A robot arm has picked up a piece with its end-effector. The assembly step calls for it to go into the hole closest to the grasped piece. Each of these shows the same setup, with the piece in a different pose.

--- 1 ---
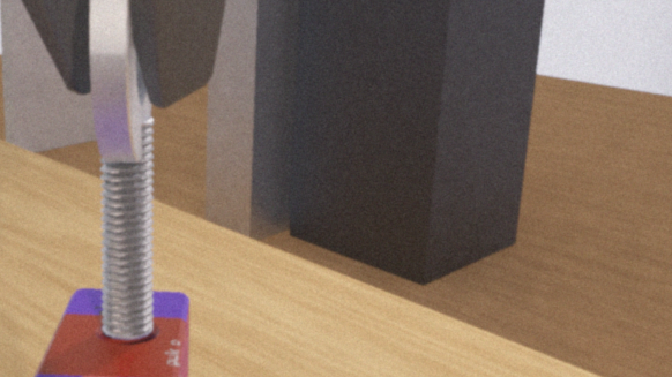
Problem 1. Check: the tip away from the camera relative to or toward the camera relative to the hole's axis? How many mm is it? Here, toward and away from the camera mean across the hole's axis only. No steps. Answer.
0.0 mm
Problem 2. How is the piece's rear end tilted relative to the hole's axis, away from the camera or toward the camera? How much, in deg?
0.0°

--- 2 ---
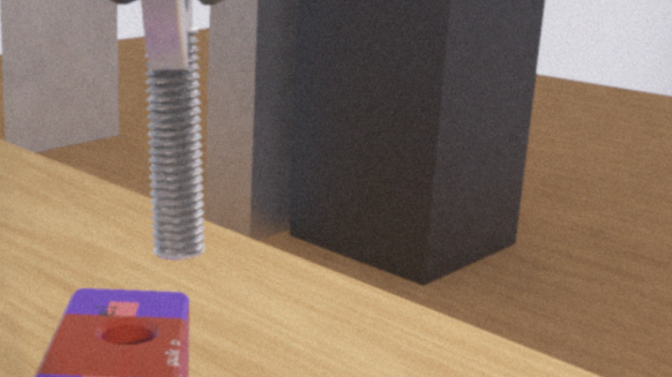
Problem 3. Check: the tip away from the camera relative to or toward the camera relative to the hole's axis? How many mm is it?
toward, 1.5 mm
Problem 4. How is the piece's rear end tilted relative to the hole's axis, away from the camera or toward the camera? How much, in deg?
away, 1.8°

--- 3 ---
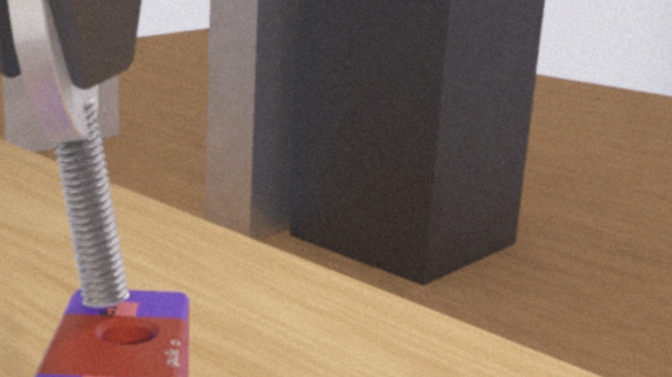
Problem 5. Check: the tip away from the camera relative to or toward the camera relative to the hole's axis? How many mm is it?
away, 10.5 mm
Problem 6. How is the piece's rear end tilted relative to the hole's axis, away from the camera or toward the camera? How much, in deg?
away, 1.9°

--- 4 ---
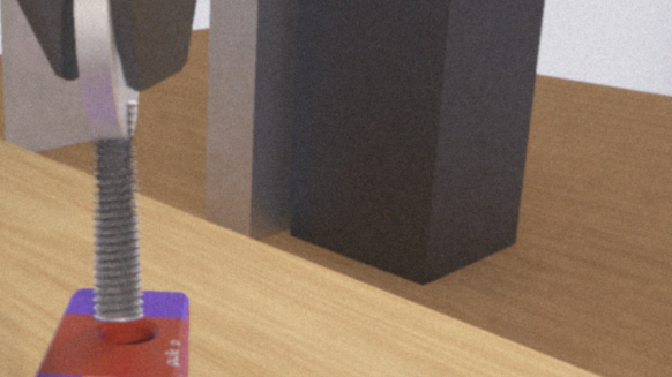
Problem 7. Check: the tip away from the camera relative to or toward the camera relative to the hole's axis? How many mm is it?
away, 1.1 mm
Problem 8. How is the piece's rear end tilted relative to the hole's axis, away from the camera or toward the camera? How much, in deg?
away, 13.9°
